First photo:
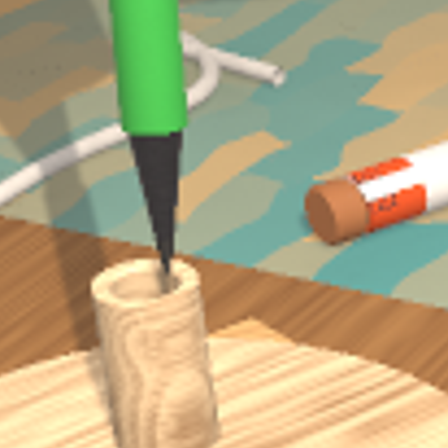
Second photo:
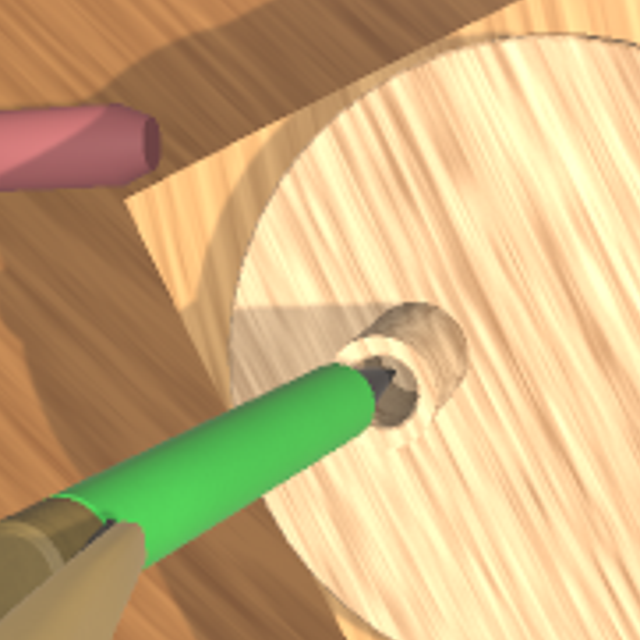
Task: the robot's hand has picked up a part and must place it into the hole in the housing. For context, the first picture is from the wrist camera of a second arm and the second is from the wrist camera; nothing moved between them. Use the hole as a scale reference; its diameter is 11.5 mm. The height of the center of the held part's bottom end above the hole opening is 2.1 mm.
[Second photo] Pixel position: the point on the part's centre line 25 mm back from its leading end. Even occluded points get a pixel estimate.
[337, 402]
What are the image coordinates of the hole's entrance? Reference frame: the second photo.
[380, 393]
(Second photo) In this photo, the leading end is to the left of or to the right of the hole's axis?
Right
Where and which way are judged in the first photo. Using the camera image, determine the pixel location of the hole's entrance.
[144, 282]
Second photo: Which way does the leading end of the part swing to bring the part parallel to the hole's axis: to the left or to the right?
Left
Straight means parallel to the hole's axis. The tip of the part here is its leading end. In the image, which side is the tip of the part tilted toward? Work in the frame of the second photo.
Right
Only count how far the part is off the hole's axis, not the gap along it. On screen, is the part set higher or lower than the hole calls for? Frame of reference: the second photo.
higher
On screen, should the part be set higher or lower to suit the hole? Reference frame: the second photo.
lower
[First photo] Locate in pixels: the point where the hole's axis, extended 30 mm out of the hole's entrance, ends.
[119, 113]
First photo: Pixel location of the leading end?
[168, 274]
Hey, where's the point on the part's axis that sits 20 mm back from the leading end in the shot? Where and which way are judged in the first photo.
[157, 156]
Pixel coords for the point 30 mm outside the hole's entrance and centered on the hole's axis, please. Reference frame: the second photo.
[331, 444]
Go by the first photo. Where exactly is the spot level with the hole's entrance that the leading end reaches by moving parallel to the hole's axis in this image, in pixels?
[169, 286]
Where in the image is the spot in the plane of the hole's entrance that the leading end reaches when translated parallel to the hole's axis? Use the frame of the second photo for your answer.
[395, 369]
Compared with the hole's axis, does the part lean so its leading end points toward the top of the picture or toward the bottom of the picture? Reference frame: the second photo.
Down
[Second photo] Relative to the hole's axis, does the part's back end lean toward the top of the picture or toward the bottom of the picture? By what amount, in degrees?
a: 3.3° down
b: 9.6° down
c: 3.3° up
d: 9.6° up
c
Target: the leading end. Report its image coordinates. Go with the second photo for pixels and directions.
[392, 372]
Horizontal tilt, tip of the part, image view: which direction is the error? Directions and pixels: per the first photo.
Left
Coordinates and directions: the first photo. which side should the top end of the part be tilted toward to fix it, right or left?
left
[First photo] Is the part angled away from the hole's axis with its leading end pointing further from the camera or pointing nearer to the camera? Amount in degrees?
5.3° nearer
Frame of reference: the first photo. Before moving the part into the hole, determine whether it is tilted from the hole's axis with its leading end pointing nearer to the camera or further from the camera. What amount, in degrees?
5.3° nearer
